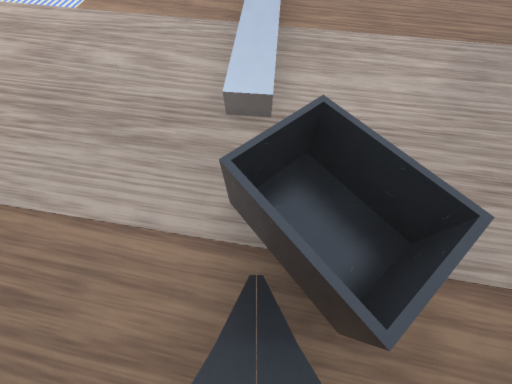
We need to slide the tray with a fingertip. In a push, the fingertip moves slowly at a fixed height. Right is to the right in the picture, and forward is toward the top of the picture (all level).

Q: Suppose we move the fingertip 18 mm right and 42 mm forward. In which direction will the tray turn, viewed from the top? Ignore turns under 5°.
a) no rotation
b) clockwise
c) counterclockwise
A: b

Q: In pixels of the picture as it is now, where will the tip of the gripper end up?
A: [287, 202]
